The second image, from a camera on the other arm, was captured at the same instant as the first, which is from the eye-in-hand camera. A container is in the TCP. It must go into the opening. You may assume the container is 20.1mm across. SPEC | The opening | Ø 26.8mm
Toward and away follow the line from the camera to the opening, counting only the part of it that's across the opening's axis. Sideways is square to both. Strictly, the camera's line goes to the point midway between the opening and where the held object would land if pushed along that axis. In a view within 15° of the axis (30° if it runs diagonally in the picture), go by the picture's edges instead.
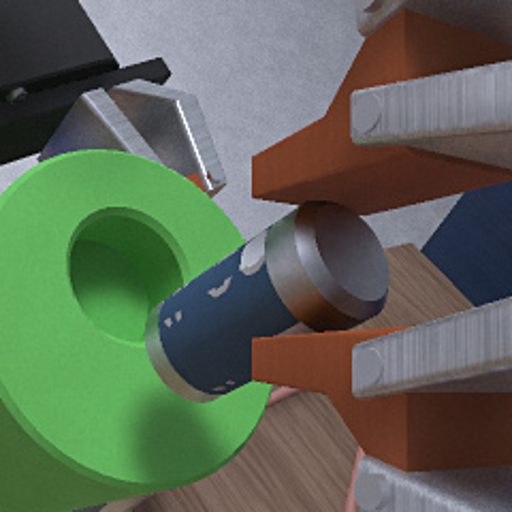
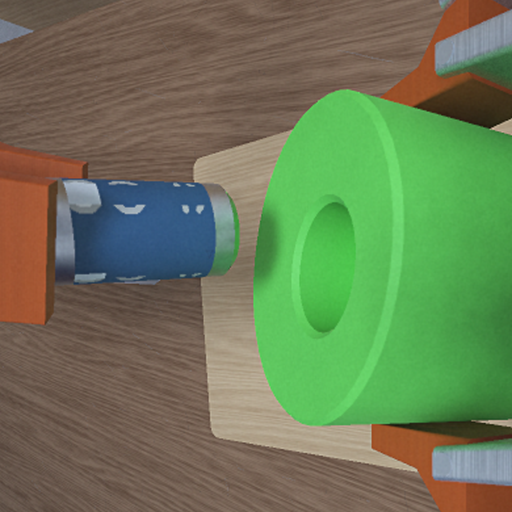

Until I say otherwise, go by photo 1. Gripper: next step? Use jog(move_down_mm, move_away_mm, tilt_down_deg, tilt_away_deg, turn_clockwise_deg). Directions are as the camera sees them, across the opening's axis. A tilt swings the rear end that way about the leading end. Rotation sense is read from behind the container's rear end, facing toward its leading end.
jog(-17.7, 9.3, 5, -9, 0)
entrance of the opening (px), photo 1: x=132, y=276
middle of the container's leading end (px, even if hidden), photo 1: x=182, y=354
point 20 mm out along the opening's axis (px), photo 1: x=187, y=241
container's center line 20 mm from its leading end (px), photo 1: x=257, y=309
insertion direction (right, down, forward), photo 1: [-0.53, 0.22, 0.82]
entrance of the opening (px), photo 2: x=319, y=267
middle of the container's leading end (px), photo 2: x=225, y=230
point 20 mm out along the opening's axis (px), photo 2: x=225, y=257
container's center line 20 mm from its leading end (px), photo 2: x=133, y=231
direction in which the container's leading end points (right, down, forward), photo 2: [0.85, -0.12, 0.51]
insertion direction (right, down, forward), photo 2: [0.90, 0.03, 0.44]
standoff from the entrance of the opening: 15.1 mm
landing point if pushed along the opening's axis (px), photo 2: x=287, y=238
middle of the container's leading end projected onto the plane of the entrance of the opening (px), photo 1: x=140, y=373
